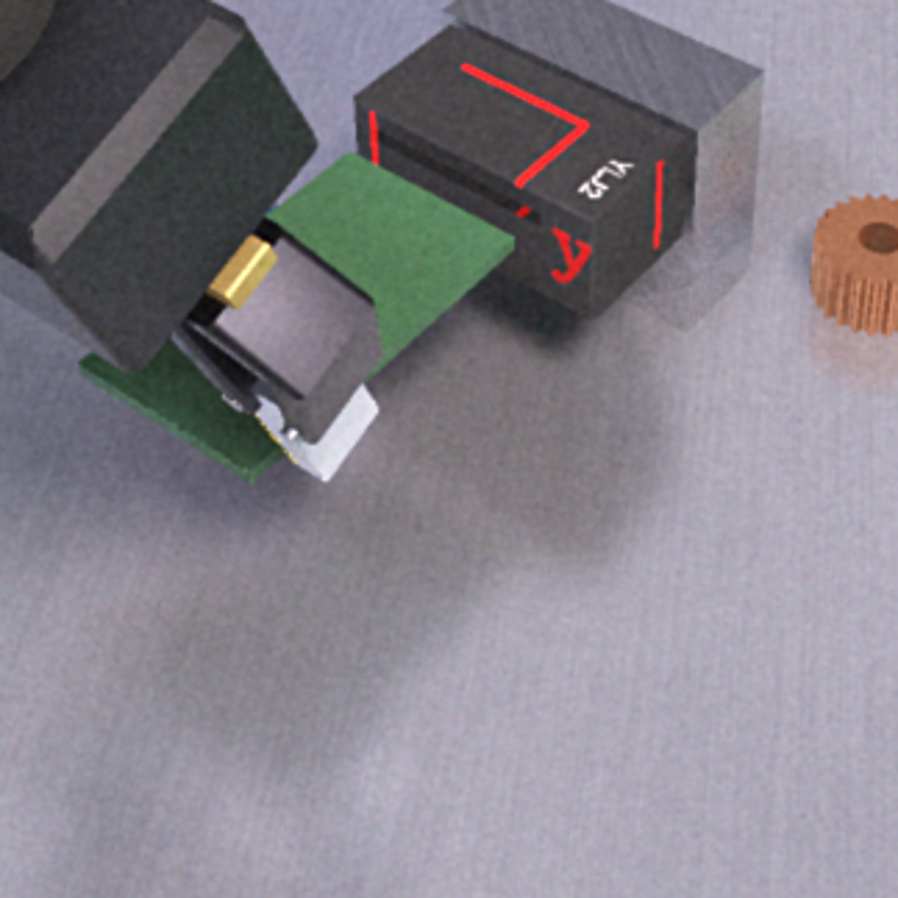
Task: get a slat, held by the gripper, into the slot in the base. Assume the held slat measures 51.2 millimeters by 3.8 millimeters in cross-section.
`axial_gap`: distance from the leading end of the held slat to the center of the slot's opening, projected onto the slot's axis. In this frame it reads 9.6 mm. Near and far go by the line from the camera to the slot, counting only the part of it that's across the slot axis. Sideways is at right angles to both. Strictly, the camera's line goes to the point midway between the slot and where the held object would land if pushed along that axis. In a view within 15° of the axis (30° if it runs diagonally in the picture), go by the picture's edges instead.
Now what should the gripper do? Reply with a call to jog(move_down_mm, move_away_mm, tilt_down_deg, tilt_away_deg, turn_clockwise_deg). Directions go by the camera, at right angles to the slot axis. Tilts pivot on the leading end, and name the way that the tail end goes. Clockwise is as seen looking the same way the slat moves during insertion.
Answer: jog(0.1, -0.1, 0, 0, 0)

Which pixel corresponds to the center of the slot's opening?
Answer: (456, 177)

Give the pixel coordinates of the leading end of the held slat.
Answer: (430, 198)

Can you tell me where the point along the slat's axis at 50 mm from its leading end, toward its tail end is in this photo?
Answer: (285, 319)

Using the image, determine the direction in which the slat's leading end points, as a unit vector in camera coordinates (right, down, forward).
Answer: [0.58, -0.46, 0.67]

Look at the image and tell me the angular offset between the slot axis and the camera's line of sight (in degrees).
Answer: 55°

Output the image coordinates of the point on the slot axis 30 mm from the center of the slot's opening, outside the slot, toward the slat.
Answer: (374, 245)

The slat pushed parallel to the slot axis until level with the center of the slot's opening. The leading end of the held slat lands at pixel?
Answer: (456, 177)
